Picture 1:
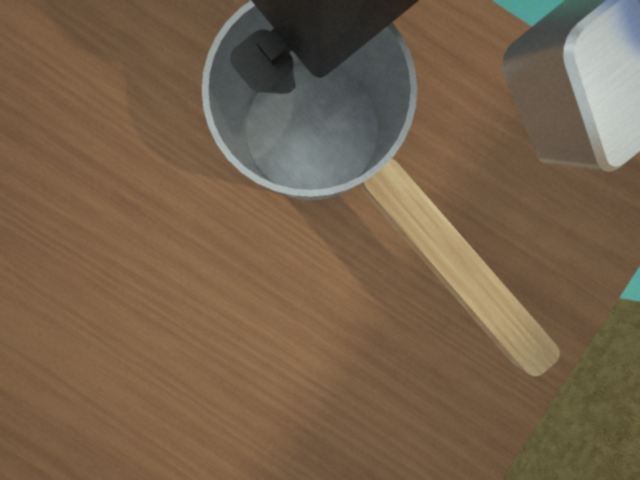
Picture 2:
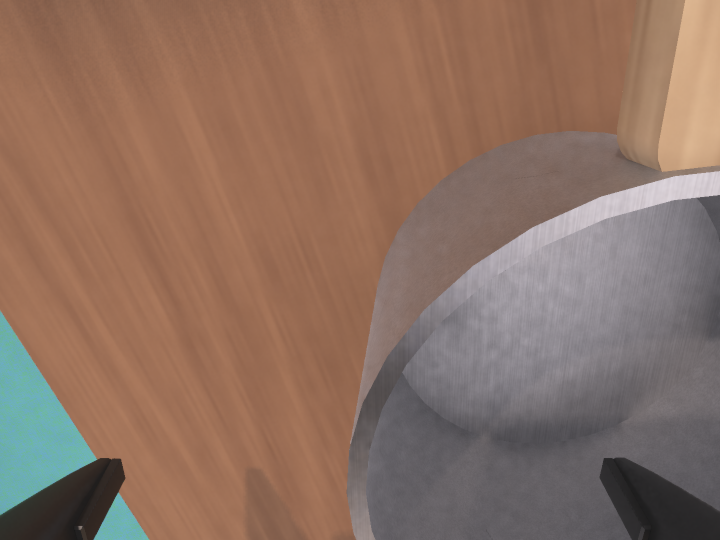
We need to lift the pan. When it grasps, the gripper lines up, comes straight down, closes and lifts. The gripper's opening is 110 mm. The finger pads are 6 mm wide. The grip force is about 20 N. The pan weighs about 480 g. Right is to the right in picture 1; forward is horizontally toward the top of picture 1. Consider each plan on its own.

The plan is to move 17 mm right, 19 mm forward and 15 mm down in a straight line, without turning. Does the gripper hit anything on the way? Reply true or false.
false

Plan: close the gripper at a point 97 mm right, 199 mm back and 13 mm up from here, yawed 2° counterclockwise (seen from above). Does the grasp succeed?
No.

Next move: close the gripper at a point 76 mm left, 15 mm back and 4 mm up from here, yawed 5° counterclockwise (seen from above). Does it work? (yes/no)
no

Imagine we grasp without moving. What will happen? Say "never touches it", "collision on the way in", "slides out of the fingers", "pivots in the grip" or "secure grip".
pivots in the grip

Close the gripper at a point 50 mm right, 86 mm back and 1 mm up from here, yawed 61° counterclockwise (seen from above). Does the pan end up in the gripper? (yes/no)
no

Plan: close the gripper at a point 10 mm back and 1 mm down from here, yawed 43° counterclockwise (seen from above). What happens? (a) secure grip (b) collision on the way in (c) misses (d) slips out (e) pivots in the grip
e
